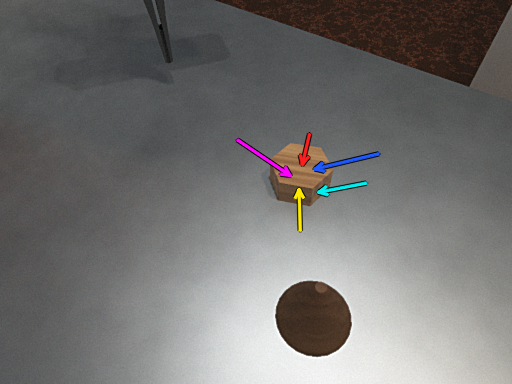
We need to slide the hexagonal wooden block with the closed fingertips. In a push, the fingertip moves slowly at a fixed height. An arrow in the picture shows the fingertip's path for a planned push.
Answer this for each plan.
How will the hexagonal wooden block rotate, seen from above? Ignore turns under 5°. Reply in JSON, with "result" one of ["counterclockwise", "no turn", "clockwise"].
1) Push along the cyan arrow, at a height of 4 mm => {"result": "clockwise"}
